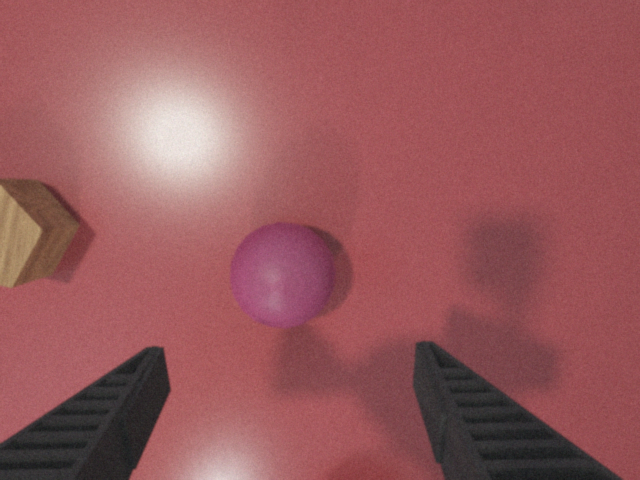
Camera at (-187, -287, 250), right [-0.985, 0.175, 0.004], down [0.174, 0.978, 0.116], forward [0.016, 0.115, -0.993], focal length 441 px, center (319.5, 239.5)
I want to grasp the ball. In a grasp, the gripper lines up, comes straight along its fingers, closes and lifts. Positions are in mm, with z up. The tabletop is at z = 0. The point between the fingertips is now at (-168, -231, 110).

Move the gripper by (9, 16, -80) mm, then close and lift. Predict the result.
A finger catches its edge, and pushes it aside.
